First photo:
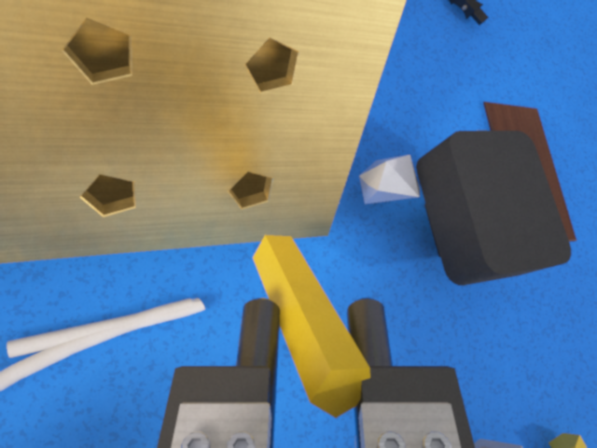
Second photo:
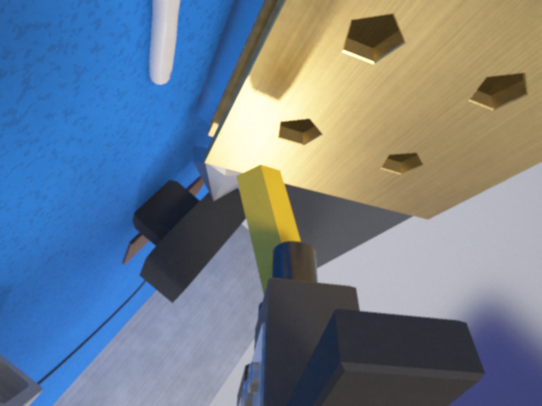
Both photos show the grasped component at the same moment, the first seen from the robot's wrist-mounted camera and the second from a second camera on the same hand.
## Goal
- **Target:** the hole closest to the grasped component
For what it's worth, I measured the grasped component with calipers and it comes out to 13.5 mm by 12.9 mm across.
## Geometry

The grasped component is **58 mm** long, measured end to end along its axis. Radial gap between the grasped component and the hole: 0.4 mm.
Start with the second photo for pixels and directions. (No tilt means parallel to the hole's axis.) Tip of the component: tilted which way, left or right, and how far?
17° to the left
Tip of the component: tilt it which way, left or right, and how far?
17° to the right
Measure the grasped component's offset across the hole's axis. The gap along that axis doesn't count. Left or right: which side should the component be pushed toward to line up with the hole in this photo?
right
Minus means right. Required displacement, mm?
-11.8 mm
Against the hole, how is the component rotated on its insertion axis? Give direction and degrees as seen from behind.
Anticlockwise 13°
